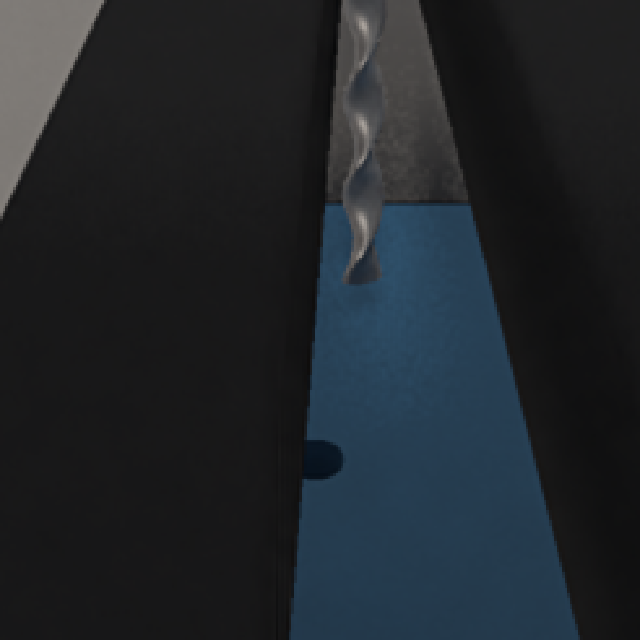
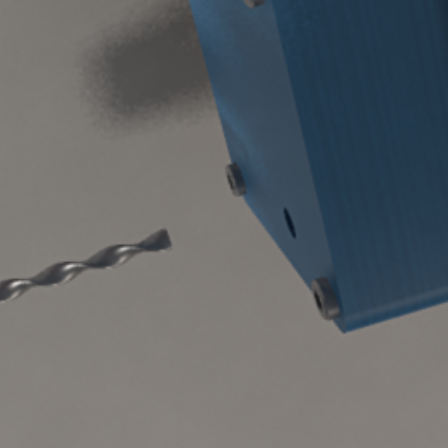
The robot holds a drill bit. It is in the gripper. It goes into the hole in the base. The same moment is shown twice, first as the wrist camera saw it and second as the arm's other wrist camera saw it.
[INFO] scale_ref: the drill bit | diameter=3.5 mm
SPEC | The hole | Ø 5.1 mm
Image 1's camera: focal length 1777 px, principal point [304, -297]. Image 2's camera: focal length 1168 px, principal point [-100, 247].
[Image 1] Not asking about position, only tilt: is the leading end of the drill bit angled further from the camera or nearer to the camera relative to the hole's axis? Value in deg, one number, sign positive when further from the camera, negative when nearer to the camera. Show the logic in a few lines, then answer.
Leading end at [362, 278]
20 mm back along its center line: [364, 65]
If it were straight, that would be at [364, 65]
The difference has a component of 0.0 px further from the camera
At about 6.15 px/mm, that's 0.0 / 6.15 = 0.0 mm
Its tail end leans asin(0.0 / 20) = 0° that way
Answer: 0

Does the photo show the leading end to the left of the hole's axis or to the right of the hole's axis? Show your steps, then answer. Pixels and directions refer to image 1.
Leading end at [362, 278], hole at [315, 459]
Gap along the axis ≈ 18.4 mm
Pushed straight in, it lands at [360, 459]
Its miss has a component of 44.7 px to the right
Scale that way ≈ 11.51 px/mm
Offset = 44.7 / 11.51 = 3.9 mm
Answer: Right
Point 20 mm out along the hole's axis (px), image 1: [315, 261]
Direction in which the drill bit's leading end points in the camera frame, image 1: [0.00, 0.95, 0.30]
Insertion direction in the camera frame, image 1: [0.00, 0.95, 0.30]
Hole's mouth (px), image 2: [289, 223]
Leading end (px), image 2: [169, 238]
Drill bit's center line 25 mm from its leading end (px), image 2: [17, 287]
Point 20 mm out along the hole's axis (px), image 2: [165, 262]
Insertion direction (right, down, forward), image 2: [0.94, -0.31, -0.14]
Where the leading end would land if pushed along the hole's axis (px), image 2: [284, 201]
